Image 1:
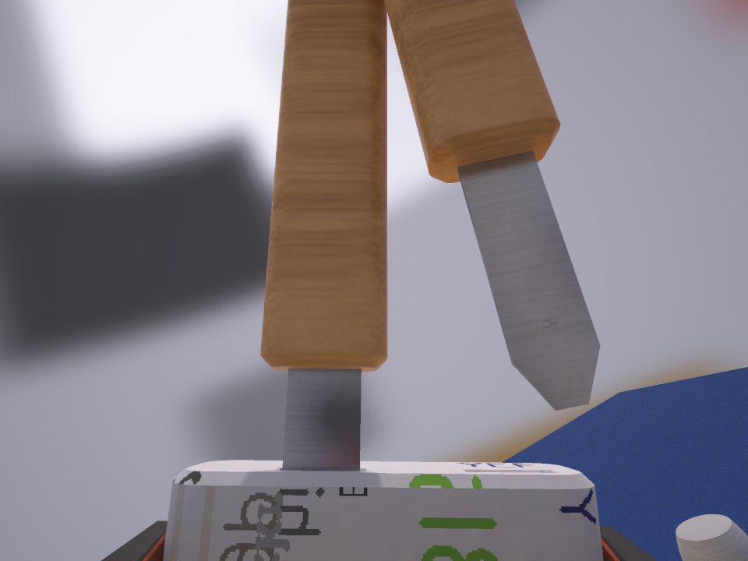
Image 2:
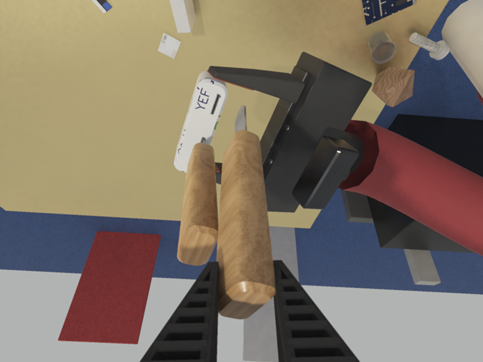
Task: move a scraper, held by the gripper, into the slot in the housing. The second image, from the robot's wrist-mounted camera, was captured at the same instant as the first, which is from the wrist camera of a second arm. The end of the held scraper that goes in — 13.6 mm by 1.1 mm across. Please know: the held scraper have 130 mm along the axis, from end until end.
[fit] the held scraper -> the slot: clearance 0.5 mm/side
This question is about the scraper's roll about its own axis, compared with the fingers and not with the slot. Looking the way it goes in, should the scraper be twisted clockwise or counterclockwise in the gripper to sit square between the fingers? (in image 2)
It should be twisted counterclockwise in the gripper.
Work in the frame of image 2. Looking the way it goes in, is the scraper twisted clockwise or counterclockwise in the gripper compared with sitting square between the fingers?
It's twisted clockwise in the gripper.
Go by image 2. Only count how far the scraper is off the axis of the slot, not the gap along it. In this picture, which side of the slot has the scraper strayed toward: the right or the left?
It has strayed toward the right.
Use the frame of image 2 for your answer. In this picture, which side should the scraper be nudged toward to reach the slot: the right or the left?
It should be nudged toward the left.
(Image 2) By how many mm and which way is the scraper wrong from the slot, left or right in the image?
15.5 mm right
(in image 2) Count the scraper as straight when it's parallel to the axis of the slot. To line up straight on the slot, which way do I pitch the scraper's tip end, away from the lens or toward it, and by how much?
Away from the lens, 9°
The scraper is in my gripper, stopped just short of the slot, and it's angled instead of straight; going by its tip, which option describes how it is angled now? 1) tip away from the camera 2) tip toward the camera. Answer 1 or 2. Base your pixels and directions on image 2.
2
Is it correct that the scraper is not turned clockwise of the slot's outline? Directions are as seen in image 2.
No
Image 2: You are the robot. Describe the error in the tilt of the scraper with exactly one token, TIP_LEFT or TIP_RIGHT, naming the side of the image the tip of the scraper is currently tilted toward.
TIP_RIGHT
